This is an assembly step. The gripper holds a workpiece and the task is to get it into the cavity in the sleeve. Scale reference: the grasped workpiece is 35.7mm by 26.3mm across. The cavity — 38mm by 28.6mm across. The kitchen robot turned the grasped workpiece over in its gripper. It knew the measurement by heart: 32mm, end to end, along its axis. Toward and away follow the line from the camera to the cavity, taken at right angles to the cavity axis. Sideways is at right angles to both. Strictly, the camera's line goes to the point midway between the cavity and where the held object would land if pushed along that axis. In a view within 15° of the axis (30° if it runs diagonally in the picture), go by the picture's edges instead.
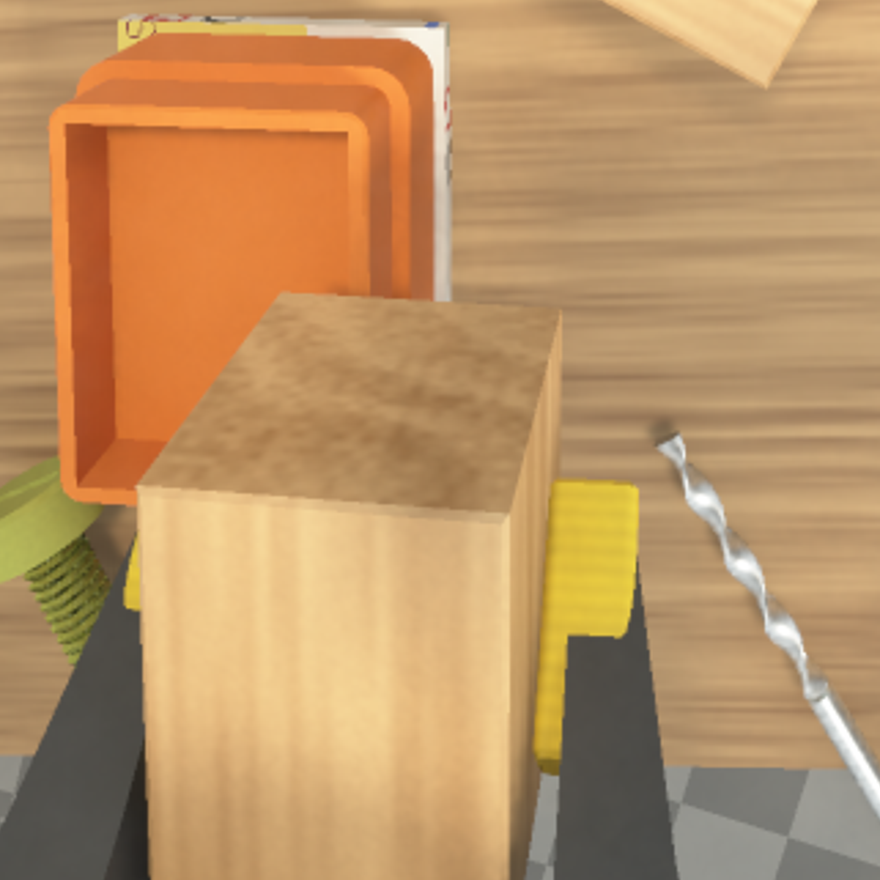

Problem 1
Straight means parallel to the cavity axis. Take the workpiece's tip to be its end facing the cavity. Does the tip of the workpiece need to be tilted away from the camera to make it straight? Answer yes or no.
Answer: yes
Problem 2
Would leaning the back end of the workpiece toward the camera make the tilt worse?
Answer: No
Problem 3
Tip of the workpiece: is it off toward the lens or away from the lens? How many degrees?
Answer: Toward the lens, 2°
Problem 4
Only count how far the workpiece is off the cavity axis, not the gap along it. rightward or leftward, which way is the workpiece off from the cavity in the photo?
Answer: rightward
